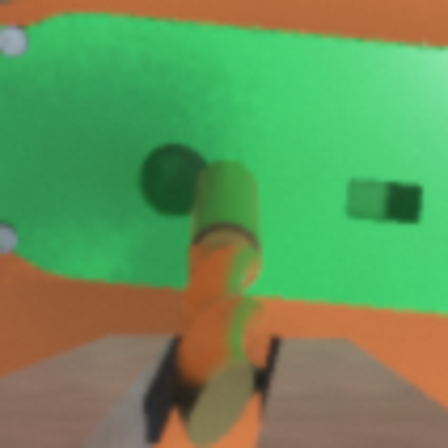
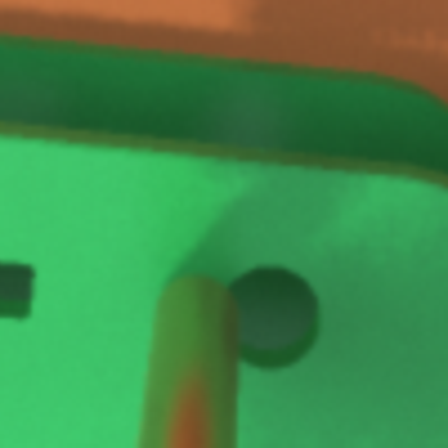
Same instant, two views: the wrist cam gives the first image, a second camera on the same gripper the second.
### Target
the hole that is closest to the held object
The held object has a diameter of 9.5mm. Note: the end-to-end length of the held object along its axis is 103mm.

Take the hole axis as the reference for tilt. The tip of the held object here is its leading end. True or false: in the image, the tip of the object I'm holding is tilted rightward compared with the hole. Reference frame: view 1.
False

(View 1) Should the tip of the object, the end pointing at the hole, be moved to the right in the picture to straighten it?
Yes
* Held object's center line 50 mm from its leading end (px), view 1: [225, 266]
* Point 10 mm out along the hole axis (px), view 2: [276, 369]
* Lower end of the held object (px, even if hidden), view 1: [227, 189]
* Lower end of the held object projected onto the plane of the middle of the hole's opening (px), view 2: [197, 307]

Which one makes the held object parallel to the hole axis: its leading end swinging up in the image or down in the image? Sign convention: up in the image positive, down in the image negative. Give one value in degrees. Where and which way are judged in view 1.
-5

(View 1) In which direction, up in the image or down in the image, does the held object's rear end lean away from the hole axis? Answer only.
Down
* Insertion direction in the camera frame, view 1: [-0.02, -0.19, 0.98]
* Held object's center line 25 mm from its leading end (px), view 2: [188, 433]
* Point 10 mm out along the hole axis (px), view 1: [168, 187]
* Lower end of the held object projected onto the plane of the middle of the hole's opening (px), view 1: [227, 188]
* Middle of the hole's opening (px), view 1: [174, 181]
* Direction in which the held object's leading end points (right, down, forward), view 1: [-0.07, -0.28, 0.96]

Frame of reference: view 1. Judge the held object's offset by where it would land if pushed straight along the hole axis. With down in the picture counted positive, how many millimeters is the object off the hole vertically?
1.1 mm
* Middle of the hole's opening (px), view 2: [270, 317]
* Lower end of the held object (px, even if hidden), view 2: [197, 316]

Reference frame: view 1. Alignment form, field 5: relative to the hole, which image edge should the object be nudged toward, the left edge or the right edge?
Left edge

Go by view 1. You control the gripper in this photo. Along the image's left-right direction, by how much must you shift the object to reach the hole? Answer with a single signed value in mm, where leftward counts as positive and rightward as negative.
+8.2 mm

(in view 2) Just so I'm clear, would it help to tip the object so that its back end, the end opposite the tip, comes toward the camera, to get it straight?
No

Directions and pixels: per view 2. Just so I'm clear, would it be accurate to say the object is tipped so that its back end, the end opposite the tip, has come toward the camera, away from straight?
Yes
